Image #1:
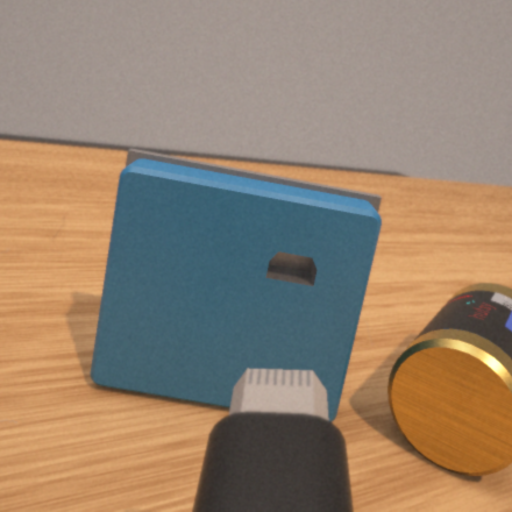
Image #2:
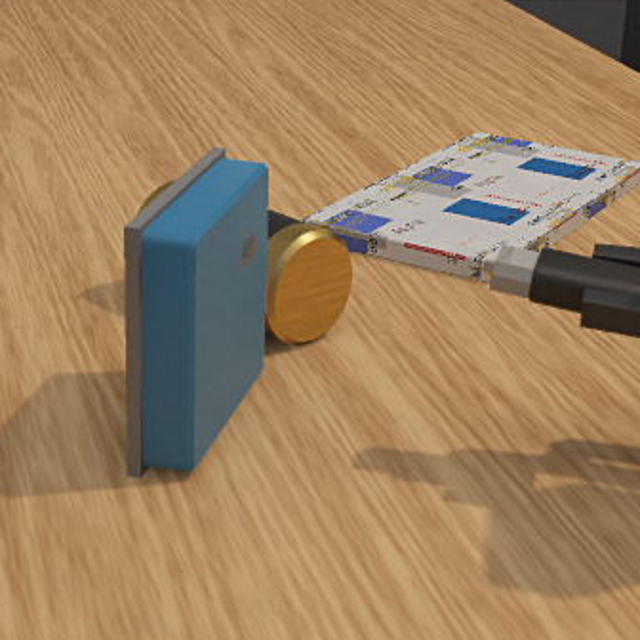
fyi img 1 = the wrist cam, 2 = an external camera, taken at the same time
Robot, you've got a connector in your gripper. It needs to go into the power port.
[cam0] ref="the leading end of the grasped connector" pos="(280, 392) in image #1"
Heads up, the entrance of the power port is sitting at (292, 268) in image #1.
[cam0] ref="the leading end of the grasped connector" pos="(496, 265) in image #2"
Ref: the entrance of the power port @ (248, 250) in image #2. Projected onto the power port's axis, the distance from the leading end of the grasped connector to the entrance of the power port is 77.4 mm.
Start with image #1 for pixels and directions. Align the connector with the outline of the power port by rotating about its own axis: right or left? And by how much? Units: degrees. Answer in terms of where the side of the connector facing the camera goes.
11° right

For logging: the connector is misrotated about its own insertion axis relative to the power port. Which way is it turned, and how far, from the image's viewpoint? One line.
counterclockwise 11 degrees

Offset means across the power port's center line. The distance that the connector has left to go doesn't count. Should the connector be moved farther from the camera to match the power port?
Yes

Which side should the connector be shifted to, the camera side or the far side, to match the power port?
The far side, 9.3 mm.

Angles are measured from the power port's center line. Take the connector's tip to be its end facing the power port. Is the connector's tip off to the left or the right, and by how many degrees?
The right, 4°

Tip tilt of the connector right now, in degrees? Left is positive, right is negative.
-4°

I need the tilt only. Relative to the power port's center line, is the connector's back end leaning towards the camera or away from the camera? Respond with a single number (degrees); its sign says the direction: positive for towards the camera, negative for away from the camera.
-4
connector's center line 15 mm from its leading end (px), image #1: (275, 467)
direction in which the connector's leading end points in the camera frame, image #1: [0.06, -0.25, 0.97]
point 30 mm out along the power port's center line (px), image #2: (343, 261)
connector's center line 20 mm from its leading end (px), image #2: (562, 280)
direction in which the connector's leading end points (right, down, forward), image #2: [-0.96, -0.23, 0.16]
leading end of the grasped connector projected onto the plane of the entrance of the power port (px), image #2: (242, 234)
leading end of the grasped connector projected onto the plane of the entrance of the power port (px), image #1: (273, 240)

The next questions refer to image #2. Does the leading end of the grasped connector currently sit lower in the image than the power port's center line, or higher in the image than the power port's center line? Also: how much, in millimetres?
4.5 mm higher

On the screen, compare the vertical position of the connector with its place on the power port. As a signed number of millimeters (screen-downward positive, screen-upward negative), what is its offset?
-4.5 mm
